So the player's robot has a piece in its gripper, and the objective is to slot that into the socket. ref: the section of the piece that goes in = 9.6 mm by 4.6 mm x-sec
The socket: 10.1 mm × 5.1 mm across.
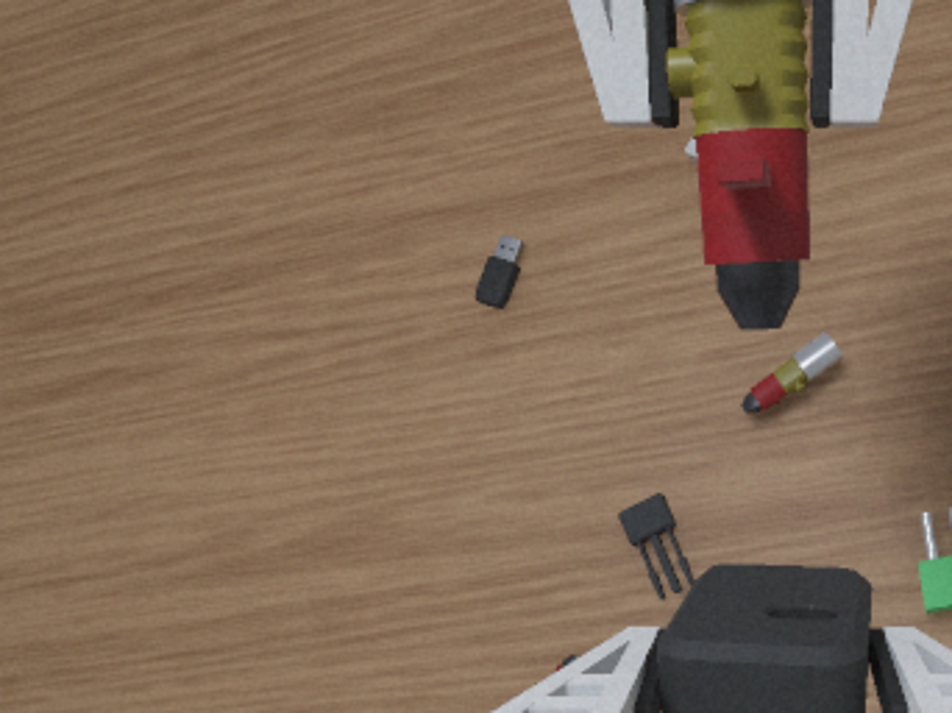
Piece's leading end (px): (760, 329)
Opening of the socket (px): (802, 611)
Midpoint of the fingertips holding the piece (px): (742, 125)
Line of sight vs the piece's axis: 86.7°
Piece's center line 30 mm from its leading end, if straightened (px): (757, 19)
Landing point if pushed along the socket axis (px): (763, 637)
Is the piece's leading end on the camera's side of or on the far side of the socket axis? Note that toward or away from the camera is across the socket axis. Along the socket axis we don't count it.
Camera's side
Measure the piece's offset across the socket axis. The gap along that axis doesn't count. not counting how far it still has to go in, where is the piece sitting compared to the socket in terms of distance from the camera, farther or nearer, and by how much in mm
nearer, 9 mm
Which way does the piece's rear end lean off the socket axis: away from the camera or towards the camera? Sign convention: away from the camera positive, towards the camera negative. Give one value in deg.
0.5
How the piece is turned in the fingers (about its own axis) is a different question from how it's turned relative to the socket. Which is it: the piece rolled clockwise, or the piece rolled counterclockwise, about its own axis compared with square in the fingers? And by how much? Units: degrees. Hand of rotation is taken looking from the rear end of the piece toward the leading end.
0.0°
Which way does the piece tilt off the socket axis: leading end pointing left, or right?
Right
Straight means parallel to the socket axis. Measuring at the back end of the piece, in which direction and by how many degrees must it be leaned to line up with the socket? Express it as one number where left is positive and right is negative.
-2.4°
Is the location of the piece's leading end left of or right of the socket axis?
Left
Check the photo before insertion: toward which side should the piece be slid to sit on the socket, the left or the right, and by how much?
The right, 6 mm
